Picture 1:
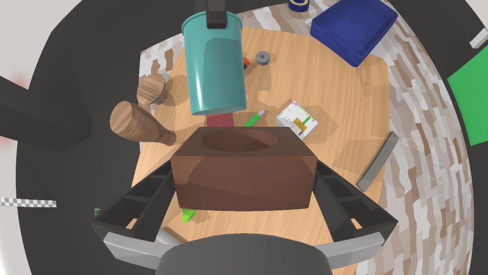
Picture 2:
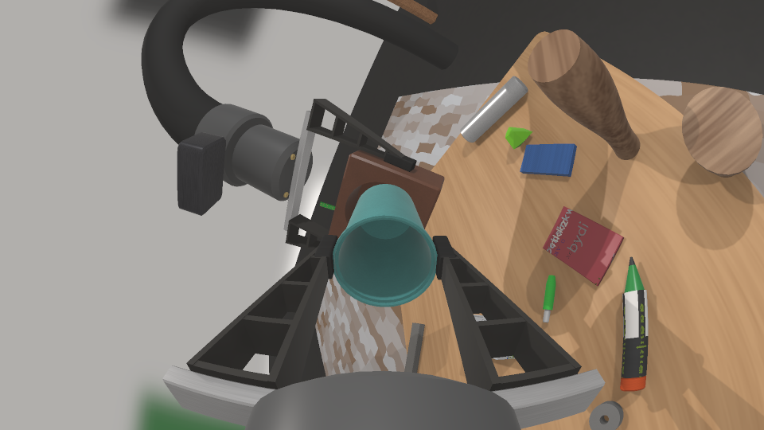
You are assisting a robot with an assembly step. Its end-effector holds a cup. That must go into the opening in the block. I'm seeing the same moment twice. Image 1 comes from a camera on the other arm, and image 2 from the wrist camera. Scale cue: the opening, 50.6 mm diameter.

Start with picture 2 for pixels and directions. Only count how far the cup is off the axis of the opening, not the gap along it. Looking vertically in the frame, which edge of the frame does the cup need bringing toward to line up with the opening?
The bottom edge

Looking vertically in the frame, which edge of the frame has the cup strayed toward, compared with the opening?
The top edge

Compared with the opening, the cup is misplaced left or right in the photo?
Right

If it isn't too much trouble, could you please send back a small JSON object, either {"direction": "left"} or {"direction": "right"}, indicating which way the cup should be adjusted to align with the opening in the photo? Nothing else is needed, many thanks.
{"direction": "left"}

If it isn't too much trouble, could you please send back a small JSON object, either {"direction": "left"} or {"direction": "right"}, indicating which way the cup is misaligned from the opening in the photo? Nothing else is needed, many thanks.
{"direction": "right"}

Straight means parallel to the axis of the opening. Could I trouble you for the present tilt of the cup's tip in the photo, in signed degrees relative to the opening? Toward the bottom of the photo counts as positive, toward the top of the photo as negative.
+2°

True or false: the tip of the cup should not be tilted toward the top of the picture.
False

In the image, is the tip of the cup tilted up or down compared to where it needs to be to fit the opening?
down

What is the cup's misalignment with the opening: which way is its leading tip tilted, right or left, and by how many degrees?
Left, 15 degrees

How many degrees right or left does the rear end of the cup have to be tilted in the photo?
15° left.
